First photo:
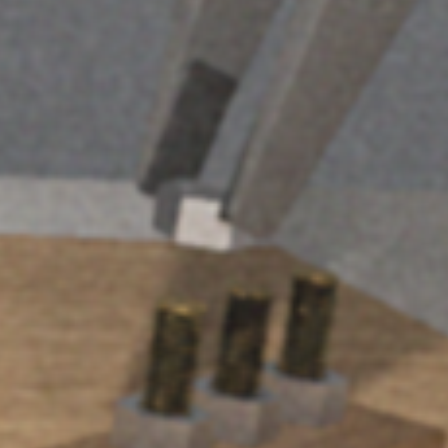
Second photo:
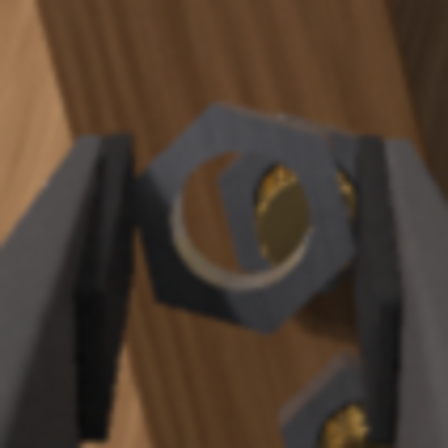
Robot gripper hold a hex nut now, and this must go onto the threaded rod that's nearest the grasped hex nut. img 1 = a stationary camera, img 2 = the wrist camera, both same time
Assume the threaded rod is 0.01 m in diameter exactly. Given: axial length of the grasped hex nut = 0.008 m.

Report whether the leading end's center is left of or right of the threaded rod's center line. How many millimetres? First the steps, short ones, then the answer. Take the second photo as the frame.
Leading end at [247, 209], threaded rod at [310, 228]
Gap along the axis ≈ 14.1 mm
Pushed straight on, it lands at [248, 193]
Its miss has a component of 61.2 px left
Scale that way ≈ 11.16 px/mm
Offset = 61.2 / 11.16 = 5.5 mm
Answer: Left, 5.5 mm
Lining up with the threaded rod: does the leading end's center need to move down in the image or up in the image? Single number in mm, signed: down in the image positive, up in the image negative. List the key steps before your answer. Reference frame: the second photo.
Leading end at [247, 209], threaded rod at [310, 228]
Gap along the axis ≈ 14.1 mm
Pushed straight on, it lands at [248, 193]
Its miss has a component of 35.7 px up in the image
Scale that way ≈ 11.09 px/mm
Offset = 35.7 / 11.09 = 3.2 mm
Answer: 3.2
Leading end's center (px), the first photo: [201, 236]
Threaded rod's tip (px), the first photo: [181, 302]
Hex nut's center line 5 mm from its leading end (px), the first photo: [206, 210]
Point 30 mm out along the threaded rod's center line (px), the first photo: [204, 145]
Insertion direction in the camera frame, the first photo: [-0.12, 0.98, 0.15]
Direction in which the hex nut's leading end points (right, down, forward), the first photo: [-0.14, 0.97, 0.18]
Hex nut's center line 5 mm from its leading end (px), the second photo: [243, 215]
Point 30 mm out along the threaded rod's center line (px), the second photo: [319, 274]
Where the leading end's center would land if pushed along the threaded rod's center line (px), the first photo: [190, 311]
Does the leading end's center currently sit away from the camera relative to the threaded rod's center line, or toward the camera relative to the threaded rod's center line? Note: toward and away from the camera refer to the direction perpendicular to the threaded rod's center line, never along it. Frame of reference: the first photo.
Toward
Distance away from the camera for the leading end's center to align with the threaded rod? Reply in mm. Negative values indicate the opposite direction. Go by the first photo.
6.1
